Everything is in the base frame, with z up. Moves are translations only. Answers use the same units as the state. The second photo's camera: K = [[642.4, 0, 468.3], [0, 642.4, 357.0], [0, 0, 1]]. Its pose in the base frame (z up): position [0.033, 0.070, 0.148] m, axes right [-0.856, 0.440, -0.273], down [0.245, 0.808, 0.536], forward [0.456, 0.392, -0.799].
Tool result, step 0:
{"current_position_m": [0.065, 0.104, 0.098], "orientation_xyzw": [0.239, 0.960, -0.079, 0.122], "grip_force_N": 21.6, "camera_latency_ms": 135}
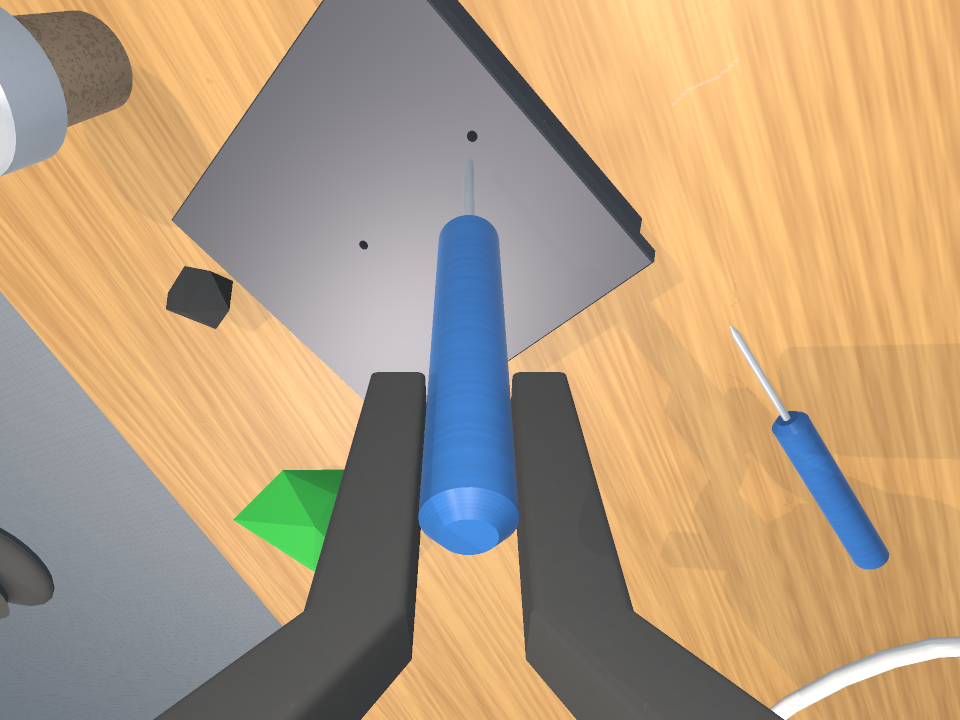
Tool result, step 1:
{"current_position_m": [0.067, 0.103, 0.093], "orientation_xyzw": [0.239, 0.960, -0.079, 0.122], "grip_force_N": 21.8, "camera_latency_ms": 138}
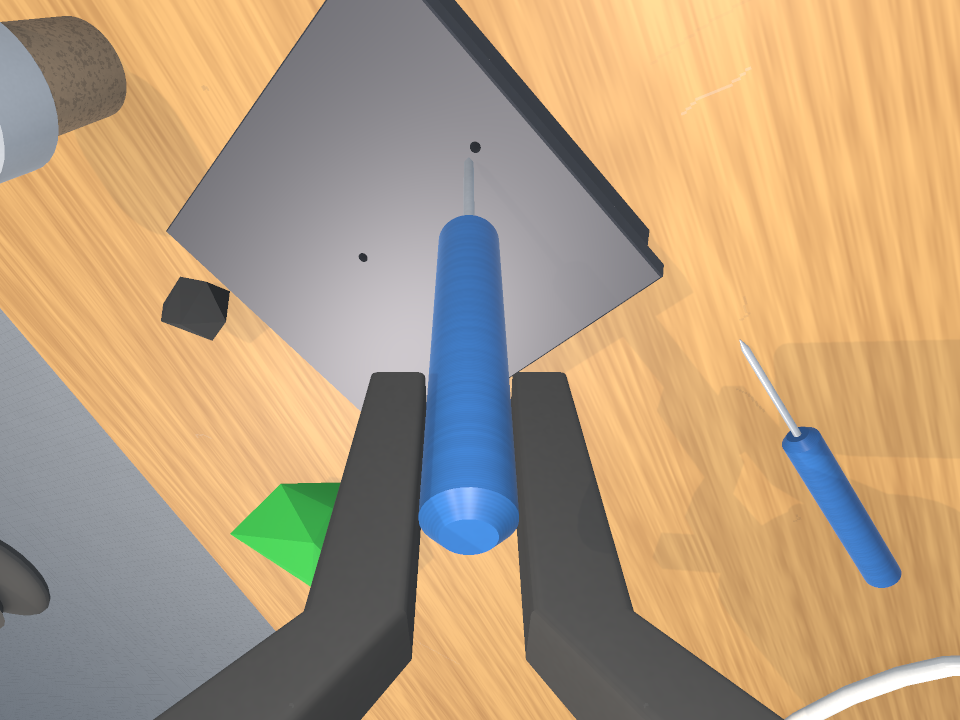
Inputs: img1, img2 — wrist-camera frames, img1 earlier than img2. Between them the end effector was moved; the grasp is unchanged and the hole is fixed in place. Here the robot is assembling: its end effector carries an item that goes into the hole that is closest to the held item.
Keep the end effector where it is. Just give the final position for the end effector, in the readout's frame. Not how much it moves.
[0.067, 0.103, 0.093]
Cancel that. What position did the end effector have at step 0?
[0.065, 0.104, 0.098]
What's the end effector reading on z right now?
0.093
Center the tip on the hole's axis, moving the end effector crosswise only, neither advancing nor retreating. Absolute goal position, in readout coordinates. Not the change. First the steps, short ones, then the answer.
Now at [0.067, 0.103, 0.093]
Move by [-0.001, -0.001, 0.000]
x: 0.067 - 0.001 = 0.066
y: 0.103 - 0.001 = 0.102
z: 0.093 + 0.000 = 0.093
Answer: [0.066, 0.102, 0.093]
